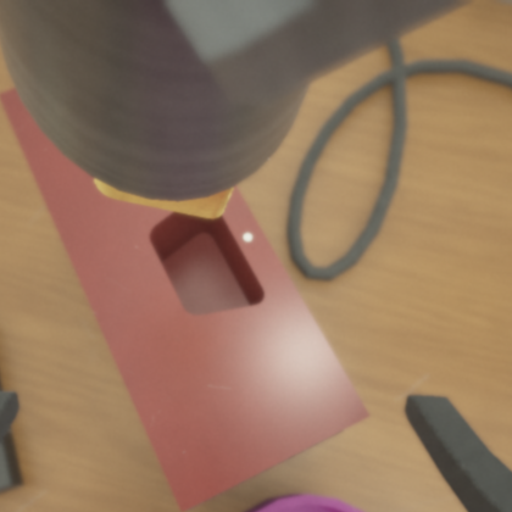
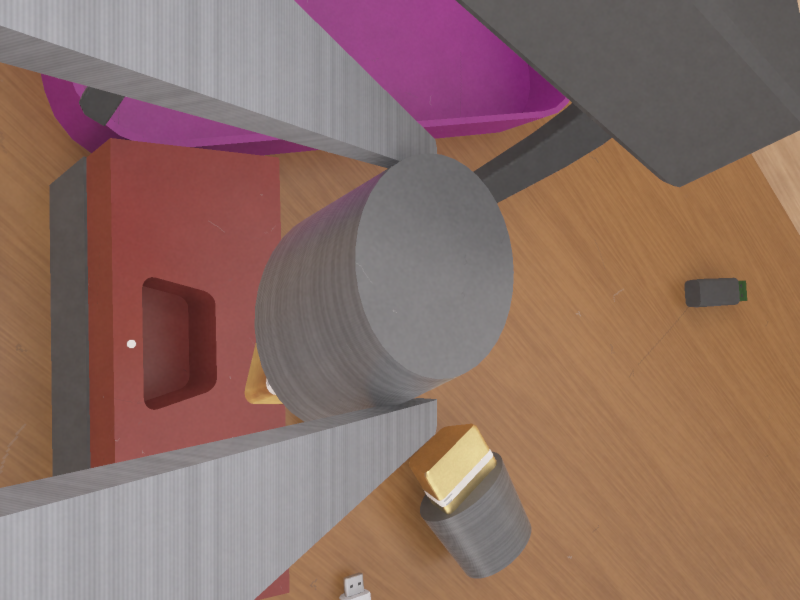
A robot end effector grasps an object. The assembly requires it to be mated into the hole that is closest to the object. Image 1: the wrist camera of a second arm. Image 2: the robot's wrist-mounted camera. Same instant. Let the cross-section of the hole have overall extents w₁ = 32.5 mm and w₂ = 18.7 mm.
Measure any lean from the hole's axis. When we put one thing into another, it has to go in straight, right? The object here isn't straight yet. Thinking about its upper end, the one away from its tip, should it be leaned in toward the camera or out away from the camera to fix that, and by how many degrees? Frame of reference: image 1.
Out away from the camera, 9.8 degrees.

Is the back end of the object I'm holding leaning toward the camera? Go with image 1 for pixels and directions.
Yes.

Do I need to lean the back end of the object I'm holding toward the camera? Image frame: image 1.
No.

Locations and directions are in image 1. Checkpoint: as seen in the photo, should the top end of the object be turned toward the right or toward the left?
left

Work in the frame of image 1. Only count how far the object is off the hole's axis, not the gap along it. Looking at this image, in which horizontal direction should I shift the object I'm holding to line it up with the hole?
To the right.

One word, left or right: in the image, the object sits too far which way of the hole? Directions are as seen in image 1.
left

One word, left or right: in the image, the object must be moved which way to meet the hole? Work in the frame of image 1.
right

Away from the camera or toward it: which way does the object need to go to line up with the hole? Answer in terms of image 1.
away

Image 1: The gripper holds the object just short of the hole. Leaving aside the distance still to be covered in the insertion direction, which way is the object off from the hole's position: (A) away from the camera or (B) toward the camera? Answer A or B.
B

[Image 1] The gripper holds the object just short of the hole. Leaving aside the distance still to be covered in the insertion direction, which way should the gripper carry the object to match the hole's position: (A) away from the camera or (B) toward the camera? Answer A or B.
A

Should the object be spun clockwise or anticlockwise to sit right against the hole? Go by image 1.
anticlockwise

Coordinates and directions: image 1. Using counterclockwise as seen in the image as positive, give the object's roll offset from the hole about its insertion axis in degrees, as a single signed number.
-19.5

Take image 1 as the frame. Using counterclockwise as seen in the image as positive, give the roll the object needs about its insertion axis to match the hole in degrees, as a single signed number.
19.5
